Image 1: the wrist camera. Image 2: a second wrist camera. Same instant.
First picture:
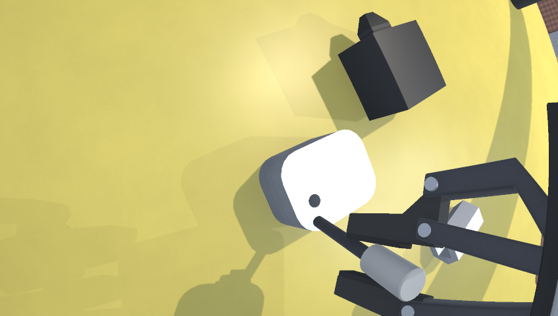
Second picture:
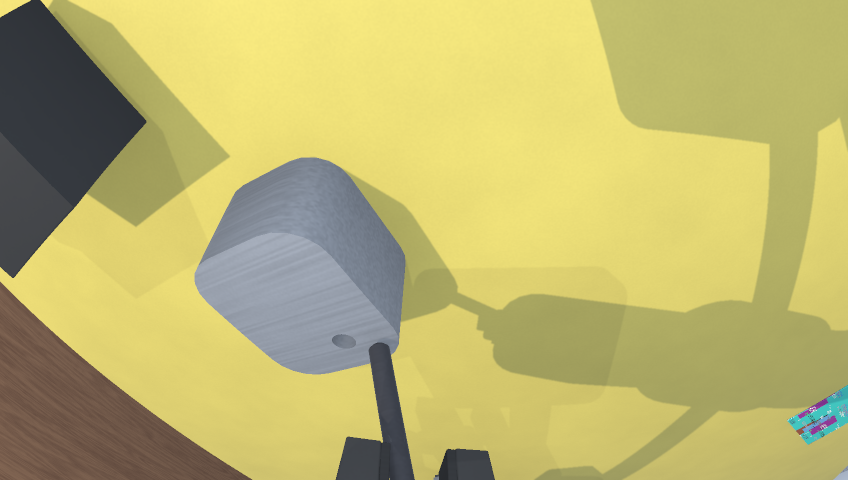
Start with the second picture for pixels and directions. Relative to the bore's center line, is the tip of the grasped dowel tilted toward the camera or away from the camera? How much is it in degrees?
0°
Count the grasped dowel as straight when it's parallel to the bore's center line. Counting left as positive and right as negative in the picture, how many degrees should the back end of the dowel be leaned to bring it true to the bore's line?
13°
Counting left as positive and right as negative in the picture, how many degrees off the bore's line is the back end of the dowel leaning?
-13°
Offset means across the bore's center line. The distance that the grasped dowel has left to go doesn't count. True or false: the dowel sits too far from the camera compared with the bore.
False
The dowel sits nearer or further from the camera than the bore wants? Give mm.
Nearer, 2.6 mm.
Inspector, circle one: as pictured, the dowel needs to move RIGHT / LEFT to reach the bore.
Left
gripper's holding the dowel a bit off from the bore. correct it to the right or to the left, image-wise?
to the left
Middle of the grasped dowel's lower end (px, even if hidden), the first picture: (317, 220)
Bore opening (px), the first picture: (314, 200)
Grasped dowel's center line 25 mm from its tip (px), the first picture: (344, 239)
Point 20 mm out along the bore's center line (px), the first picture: (337, 202)
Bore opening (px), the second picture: (344, 341)
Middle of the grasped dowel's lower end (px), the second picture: (378, 346)
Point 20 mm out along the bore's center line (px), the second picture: (333, 406)
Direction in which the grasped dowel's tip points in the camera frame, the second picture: [-0.18, -0.71, 0.68]
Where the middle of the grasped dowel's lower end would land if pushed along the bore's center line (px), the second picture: (379, 341)
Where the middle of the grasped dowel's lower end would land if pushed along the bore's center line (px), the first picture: (315, 220)
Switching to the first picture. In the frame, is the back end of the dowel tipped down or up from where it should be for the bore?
down
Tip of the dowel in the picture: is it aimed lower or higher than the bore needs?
higher
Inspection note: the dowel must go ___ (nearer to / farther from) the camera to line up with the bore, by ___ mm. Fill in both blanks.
Nearer to, 1.9 mm
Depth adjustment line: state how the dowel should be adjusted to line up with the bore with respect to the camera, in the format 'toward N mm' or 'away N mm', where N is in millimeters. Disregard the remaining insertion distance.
toward 1.9 mm
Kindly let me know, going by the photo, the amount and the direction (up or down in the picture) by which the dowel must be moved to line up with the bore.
Up, 9.5 mm
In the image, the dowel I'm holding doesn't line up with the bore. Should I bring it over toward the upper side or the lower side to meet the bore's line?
upper
